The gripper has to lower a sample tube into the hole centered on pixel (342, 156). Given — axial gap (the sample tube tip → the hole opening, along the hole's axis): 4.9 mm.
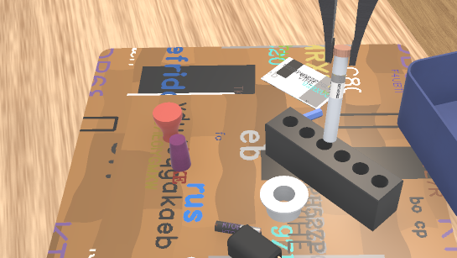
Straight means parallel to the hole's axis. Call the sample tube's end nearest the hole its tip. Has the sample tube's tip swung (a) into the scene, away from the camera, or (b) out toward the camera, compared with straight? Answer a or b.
b

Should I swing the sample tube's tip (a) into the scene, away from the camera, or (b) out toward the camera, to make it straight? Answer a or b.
a

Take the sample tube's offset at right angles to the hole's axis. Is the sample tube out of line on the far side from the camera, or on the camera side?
On the far side from the camera, 15.4 mm.

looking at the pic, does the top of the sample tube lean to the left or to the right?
right

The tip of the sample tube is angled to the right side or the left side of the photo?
It is angled to the left side.

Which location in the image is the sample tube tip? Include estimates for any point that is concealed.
(329, 140)

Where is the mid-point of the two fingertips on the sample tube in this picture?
(340, 61)

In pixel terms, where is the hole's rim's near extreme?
(341, 162)

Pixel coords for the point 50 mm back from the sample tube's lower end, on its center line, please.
(336, 92)

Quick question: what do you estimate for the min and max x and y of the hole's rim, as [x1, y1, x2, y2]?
[333, 150, 350, 162]

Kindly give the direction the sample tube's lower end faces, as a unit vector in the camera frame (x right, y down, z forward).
[-0.06, 0.85, 0.53]

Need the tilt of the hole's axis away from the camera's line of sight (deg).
44 degrees

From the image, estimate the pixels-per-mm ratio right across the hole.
1.0

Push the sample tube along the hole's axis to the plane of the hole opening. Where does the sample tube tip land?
(329, 143)
